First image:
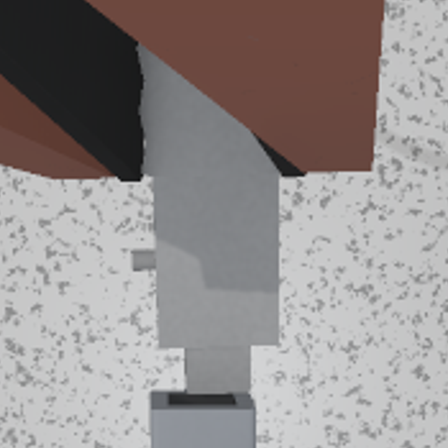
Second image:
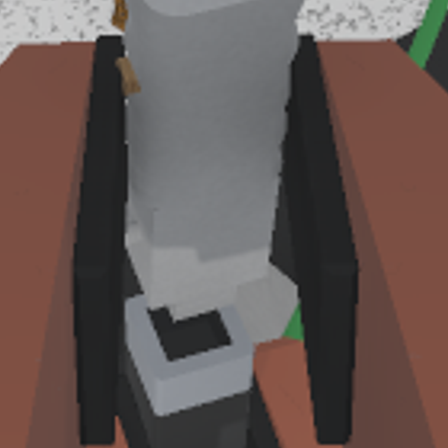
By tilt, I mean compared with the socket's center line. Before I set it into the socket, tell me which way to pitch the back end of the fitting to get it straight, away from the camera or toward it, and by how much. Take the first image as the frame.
Away from the camera by 6°
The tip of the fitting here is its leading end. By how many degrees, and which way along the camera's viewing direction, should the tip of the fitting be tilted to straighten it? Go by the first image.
6° toward the camera
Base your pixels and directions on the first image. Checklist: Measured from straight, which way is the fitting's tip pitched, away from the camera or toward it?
The tip is pitched 6° away from the camera.
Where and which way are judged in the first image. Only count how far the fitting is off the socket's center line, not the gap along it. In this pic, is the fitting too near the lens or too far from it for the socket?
Too far
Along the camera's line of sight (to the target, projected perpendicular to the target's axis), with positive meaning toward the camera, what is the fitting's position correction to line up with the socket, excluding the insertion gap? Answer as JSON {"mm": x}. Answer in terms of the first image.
{"mm": 3.8}
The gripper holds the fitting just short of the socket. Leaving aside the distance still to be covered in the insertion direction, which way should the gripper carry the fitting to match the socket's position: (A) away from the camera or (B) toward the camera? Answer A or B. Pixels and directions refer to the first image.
B
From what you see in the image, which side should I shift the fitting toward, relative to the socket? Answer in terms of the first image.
The left
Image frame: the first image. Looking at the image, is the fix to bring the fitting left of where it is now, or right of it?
The fix is to bring it left.
